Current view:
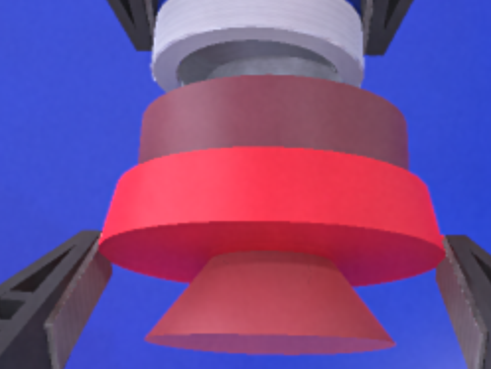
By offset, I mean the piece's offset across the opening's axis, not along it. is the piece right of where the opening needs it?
yes
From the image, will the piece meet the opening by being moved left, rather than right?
Yes
